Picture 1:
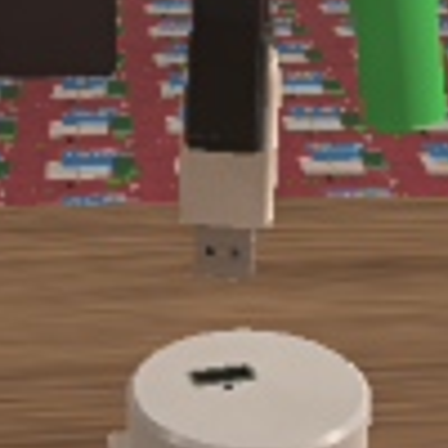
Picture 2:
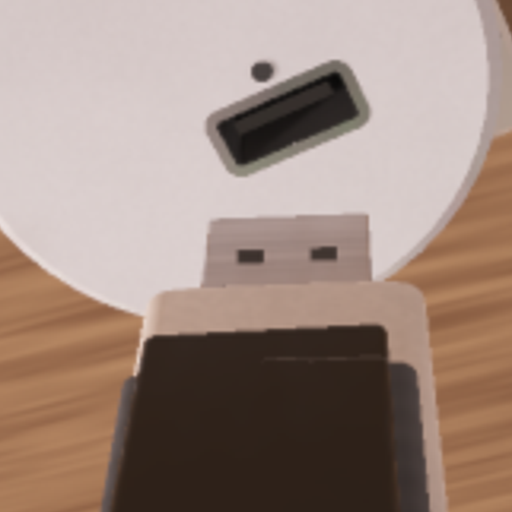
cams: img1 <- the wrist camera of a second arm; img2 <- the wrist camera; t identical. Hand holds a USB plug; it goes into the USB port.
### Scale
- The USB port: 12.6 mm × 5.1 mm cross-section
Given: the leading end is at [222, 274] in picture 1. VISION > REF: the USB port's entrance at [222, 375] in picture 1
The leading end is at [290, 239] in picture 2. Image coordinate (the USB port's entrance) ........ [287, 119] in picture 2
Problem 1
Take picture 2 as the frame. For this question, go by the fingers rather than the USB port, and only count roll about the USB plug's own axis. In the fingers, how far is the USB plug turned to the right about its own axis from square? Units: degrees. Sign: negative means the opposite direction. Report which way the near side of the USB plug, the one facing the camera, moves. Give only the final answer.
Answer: 1
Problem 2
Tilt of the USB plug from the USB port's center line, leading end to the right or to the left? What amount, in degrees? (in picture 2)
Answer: right, 1 degree
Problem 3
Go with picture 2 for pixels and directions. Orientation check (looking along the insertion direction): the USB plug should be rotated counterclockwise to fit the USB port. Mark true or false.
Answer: True
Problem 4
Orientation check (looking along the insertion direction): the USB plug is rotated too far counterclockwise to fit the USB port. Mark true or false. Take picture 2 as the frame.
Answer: False
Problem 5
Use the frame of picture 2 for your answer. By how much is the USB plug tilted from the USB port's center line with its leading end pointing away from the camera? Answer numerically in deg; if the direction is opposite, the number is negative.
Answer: -5
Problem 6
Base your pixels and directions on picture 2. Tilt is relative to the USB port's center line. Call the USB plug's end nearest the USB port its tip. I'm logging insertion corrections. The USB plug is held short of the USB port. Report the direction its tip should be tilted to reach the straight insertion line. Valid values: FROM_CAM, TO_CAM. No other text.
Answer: FROM_CAM
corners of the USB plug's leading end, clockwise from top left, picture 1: [195, 268], [252, 273], [250, 281], [192, 275]
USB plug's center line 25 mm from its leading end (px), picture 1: [228, 159]
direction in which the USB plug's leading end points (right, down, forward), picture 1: [-0.02, 0.89, 0.45]
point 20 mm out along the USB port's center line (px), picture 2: [286, 214]
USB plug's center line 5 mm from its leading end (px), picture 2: [288, 275]
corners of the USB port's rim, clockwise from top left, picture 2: [213, 124], [338, 69], [361, 115], [238, 168]
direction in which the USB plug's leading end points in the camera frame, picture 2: [0.00, -0.67, 0.75]
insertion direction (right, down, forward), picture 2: [-0.02, -0.60, 0.80]
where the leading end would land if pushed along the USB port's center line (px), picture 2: [290, 119]
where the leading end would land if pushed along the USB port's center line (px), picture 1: [221, 375]
